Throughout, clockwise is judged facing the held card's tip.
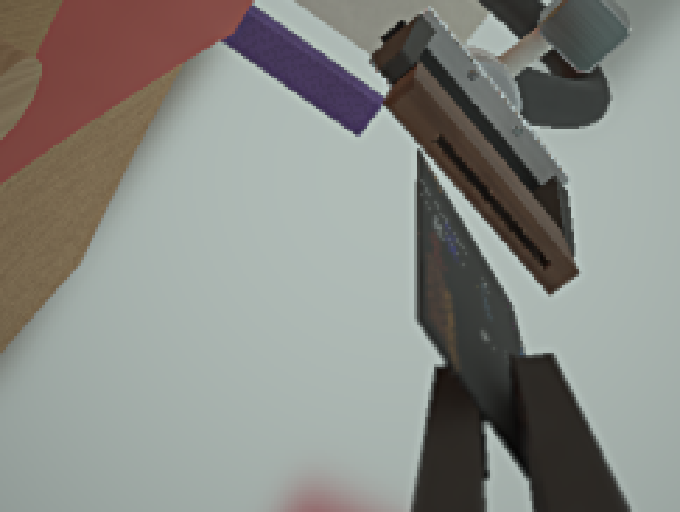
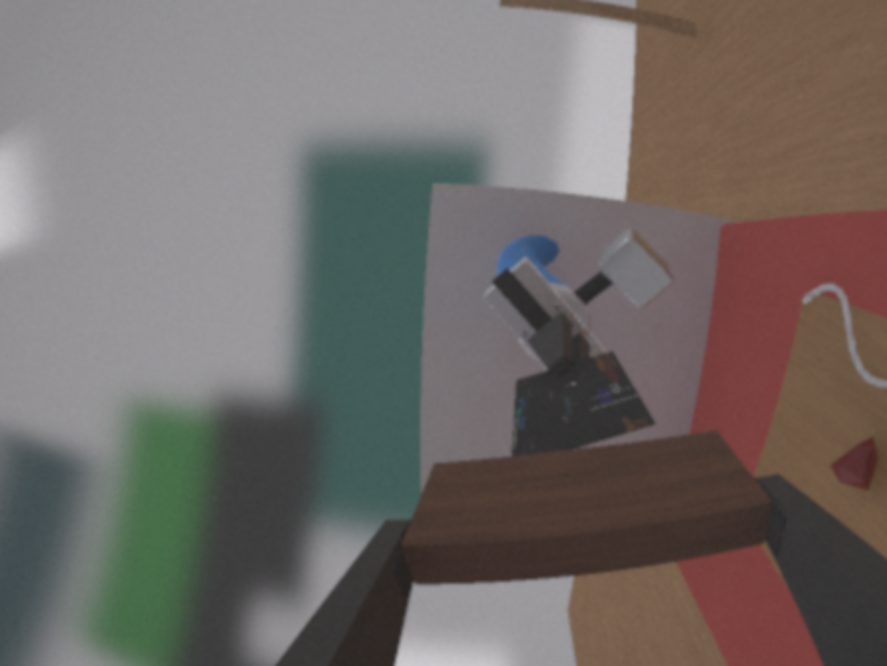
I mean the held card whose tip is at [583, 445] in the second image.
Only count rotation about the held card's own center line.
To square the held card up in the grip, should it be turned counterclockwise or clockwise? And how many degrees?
counterclockwise, 23 degrees
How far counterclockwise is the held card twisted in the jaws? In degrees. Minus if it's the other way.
-23
